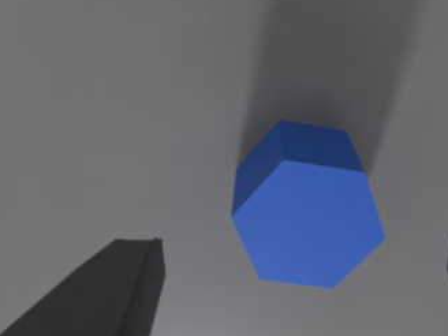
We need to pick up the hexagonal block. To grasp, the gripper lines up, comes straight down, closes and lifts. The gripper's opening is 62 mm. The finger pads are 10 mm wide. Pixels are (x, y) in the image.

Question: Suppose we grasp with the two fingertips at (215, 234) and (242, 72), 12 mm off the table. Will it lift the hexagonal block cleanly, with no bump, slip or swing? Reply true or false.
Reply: false
